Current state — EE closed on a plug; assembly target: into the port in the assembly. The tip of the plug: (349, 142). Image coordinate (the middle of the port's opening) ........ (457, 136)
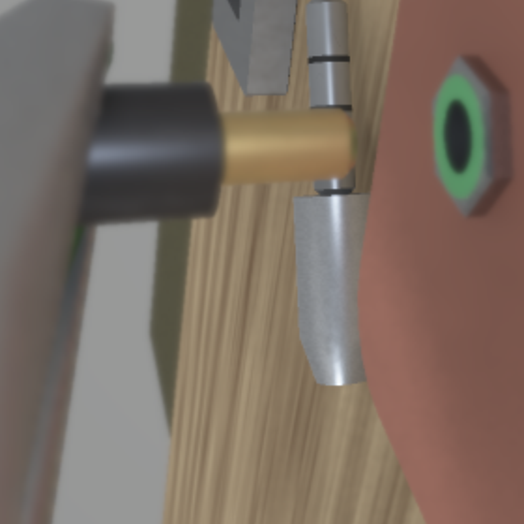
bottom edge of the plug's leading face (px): (350, 167)
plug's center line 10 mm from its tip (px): (221, 148)
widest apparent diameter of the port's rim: 75 px
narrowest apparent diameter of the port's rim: 29 px
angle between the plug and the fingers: 71°
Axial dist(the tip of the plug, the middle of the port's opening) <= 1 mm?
no
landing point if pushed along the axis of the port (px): (458, 137)
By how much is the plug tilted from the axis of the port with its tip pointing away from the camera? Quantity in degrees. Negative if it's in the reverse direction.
0
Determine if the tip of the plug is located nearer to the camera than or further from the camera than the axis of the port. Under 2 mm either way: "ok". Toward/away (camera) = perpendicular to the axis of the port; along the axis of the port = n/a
ok
